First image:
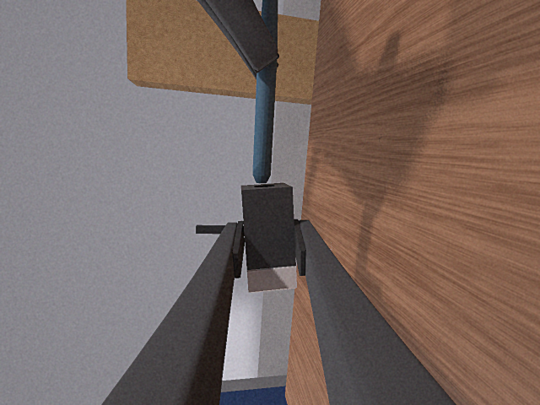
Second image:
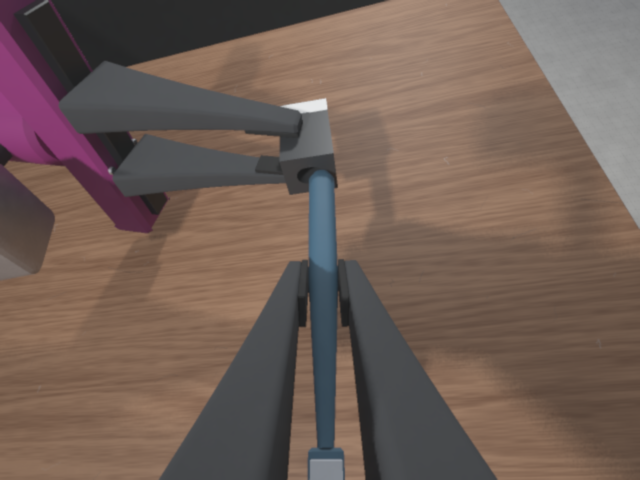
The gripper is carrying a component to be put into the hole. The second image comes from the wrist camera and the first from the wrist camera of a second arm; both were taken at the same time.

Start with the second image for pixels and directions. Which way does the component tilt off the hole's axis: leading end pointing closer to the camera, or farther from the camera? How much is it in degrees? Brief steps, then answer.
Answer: Leading end at (321, 173)
50 mm back along its center line: (323, 267)
If it were straight, that would be at (330, 259)
The difference has a component of 7.5 px farther from the camera
At about 1.38 px/mm, that's 7.5 / 1.38 = 5.4 mm
Its tail end leans asin(5.4 / 50) = 6° that way, so its leading end points closer to the camera
So: 6 degrees closer
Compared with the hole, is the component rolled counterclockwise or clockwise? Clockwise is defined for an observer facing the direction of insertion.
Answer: Clockwise
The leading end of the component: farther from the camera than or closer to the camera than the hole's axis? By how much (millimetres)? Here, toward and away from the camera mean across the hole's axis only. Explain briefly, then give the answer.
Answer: The second image: leading end at (321, 173), hole at (310, 175)
The first image: leading end at (261, 182), hole at (264, 186)
Let g be the gap along the axis, d the offset away from the second image's camera, and s the offset to the right in the second image
s ≈ 5.5 mm
In the second image it looks -0.3 mm out along the axis: 0.66 g + 0.75 d - 0.02 s = -0.3
In the first image it looks 1.8 mm out along the axis: 1.0 g + 0.09 s = 1.8
Solving: g = 1.3 mm, d = -1.4 mm
So: 1.4 mm closer
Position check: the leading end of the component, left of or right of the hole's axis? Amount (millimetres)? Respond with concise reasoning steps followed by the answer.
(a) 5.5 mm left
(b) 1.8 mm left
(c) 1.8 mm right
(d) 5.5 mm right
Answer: Leading end at (321, 173), hole at (310, 175)
Gap along the axis ≈ 1.4 mm
Pushed straight in, it lands at (321, 172)
Its miss has a component of 11.3 px right
Scale that way ≈ 2.06 px/mm
Offset = 11.3 / 2.06 = 5.5 mm
So: d
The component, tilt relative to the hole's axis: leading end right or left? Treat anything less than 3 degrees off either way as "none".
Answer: Right
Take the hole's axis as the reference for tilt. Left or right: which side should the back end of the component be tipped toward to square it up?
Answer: Right
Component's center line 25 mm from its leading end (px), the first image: (263, 130)
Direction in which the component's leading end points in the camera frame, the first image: [-0.06, 0.98, 0.21]
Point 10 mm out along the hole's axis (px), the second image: (311, 189)
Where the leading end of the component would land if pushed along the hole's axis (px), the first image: (261, 185)
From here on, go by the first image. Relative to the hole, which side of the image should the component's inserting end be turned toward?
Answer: Right
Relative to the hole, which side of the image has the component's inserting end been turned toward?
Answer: Left
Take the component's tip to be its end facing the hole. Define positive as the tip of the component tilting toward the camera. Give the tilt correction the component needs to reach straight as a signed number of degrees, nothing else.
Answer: 4
